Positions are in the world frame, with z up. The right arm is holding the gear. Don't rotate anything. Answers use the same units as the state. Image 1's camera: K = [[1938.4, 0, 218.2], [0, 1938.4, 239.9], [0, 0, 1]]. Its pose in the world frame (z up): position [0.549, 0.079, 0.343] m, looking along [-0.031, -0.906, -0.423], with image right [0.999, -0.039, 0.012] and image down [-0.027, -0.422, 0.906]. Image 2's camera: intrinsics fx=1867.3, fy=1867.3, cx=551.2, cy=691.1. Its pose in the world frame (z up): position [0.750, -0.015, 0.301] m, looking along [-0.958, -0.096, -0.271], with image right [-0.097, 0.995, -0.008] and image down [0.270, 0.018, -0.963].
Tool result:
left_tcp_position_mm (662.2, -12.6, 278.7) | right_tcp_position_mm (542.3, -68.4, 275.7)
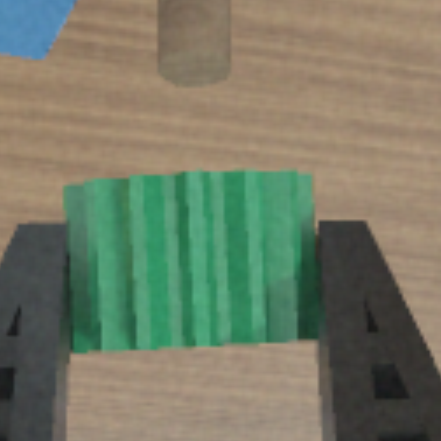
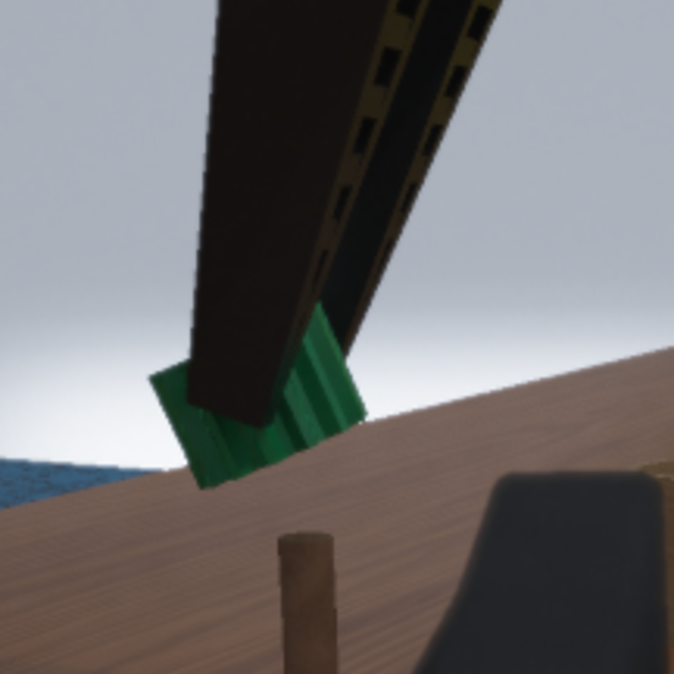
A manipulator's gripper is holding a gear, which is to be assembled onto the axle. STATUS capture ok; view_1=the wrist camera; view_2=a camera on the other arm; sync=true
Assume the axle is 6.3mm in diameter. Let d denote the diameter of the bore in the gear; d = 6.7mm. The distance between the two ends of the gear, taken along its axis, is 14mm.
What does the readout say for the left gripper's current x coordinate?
662.2
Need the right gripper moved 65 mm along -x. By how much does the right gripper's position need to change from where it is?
(-65.0, 0.0, 0.0)
